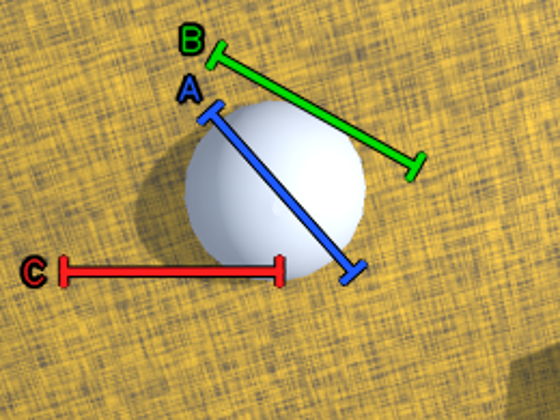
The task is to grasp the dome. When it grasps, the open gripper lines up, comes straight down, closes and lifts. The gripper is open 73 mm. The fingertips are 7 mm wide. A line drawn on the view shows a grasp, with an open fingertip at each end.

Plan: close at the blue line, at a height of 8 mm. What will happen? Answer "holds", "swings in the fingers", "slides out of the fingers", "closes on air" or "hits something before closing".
holds
